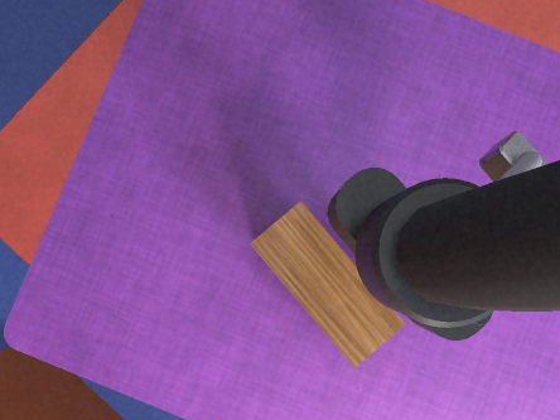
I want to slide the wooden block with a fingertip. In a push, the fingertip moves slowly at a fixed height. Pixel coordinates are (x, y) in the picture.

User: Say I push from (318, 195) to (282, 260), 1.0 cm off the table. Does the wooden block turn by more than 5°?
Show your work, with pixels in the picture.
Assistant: In the picture, it goes mostly down.
The center of mass is at (324, 281).
The push's line passes left of the center of mass.
Pushing down, left of the center of mass, turns it counterclockwise.
Answer: Yes.
